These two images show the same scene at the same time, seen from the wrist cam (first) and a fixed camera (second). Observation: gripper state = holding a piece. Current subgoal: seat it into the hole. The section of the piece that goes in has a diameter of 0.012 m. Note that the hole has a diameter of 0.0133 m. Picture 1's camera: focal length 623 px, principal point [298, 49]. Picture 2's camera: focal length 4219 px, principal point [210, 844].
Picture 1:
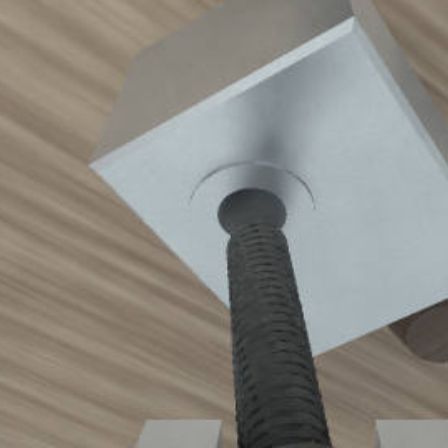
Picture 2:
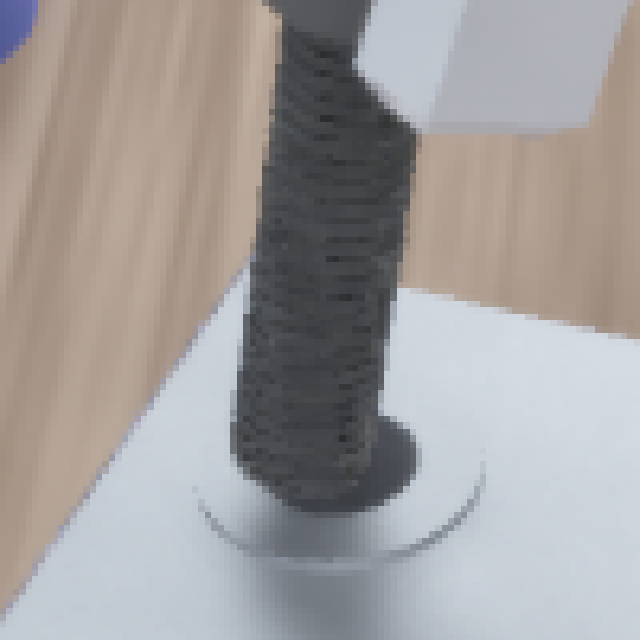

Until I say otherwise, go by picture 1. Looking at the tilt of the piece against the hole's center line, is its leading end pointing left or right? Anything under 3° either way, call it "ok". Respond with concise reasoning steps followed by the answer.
Leading end at [256, 246]
30 mm back along its center line: [274, 373]
If it were straight, that would be at [251, 396]
The difference has a component of 21.5 px right
At about 6.86 px/mm, that's 21.5 / 6.86 = 3.1 mm
Its back end leans asin(3.1 / 30) = 6° that way, so its leading end points left
Final answer: left
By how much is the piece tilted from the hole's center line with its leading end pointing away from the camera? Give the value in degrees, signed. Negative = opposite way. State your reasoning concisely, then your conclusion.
Leading end at [256, 246]
30 mm back along its center line: [274, 373]
If it were straight, that would be at [251, 396]
The difference has a component of 20.4 px towards the camera
At about 4.43 px/mm, that's 20.4 / 4.43 = 4.6 mm
Its back end leans asin(4.6 / 30) = 9° that way, so its leading end points away from the camera
Final answer: 9
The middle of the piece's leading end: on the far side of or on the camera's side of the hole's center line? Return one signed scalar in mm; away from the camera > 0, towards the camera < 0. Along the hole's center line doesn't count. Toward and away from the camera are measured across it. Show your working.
Picture 1: leading end at [256, 246], hole at [252, 215]
Picture 2: leading end at [299, 453], hole at [339, 461]
Let g be the gap along the axis, d the offset away from picture 1's camera, and s the offset to the right in picture 1
s ≈ 1.2 mm
In picture 1 it looks 5.8 mm out along the axis: 0.67 g + 0.74 d - 0.01 s = 5.8
In picture 2 it looks 1.0 mm out along the axis: 0.74 g - 0.3 d - 0.6 s = 1.0
Solving: g = 4.0 mm, d = 4.2 mm
Final answer: 4.2
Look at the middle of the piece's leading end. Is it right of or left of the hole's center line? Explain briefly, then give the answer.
Leading end at [256, 246], hole at [252, 215]
Gap along the axis ≈ 4.0 mm
Pushed straight in, it lands at [257, 231]
Its miss has a component of 6.1 px right
Scale that way ≈ 5.16 px/mm
Offset = 6.1 / 5.16 = 1.2 mm
Final answer: right
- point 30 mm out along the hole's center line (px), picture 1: [245, 353]
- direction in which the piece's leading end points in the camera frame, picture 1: [-0.15, -0.31, 0.94]
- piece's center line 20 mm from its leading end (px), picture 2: [325, 267]
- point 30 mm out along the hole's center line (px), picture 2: [310, 177]
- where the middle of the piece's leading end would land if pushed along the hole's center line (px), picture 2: [303, 488]
